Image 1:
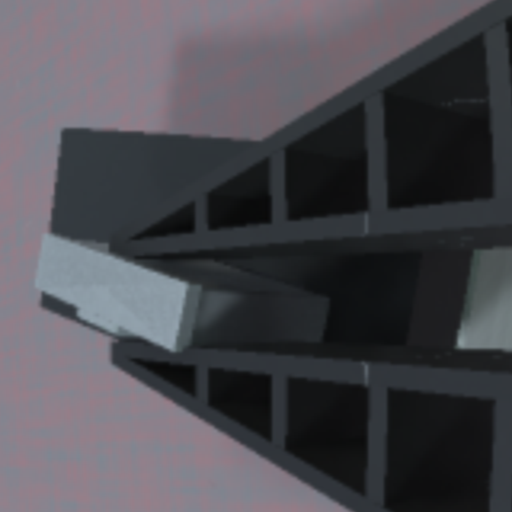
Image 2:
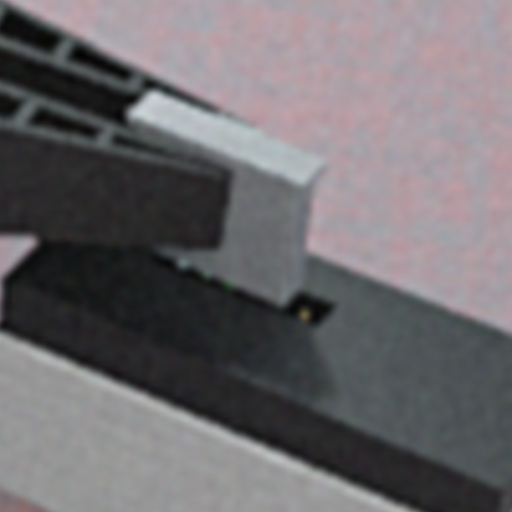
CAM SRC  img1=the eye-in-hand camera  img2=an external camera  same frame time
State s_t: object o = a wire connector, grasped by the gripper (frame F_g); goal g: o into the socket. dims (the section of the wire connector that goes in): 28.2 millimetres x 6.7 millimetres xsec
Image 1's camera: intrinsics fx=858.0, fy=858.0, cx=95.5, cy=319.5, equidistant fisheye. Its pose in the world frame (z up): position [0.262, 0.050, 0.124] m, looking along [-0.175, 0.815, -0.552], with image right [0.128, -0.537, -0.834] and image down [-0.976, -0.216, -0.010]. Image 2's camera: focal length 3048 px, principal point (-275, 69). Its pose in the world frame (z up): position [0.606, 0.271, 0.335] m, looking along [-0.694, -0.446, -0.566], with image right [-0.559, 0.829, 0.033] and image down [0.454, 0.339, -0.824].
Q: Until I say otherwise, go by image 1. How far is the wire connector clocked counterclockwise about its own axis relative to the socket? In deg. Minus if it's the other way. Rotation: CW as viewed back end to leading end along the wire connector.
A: -2

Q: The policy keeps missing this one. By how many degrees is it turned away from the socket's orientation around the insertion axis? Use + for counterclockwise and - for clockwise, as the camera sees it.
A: -2°

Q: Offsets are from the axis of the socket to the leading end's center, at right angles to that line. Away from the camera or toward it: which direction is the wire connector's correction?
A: Away from the camera.

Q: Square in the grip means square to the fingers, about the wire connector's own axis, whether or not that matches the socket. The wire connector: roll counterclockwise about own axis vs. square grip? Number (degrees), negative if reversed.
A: -14

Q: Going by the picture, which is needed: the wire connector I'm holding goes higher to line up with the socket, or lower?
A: higher

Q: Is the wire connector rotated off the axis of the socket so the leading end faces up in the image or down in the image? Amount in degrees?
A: 2° down

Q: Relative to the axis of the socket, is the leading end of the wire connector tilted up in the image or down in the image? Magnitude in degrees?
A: 2° down
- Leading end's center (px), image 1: (249, 298)
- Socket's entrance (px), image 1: (228, 290)
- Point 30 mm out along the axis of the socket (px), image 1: (42, 282)
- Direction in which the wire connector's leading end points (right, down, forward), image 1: [0.82, 0.05, 0.57]
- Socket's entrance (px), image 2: (244, 282)
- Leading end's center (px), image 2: (212, 260)
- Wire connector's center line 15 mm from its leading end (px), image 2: (220, 185)
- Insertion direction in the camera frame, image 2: [-0.03, 0.82, 0.57]
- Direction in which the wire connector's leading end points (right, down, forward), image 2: [0.00, 0.81, 0.59]
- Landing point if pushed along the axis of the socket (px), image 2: (210, 268)
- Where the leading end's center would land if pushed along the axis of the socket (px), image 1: (257, 298)
